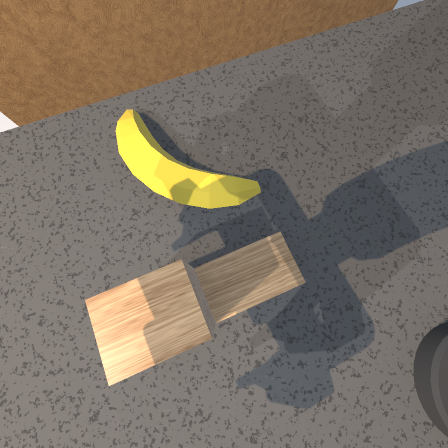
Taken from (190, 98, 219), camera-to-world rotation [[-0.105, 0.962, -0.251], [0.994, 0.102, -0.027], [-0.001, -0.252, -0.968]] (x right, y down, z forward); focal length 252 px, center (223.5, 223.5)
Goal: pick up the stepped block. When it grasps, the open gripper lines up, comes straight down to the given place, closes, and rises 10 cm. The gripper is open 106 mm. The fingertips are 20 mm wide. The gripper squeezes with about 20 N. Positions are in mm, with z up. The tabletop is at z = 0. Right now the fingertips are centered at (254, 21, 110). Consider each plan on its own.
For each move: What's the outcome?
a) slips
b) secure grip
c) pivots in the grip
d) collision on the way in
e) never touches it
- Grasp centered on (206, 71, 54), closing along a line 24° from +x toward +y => b
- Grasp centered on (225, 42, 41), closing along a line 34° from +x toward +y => b
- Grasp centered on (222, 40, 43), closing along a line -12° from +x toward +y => a
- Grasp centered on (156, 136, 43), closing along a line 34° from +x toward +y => e
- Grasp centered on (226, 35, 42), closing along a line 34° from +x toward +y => b
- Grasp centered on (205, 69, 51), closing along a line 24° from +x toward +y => b
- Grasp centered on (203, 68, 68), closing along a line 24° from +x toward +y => b
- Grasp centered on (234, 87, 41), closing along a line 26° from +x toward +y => d
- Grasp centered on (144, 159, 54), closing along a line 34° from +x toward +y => e
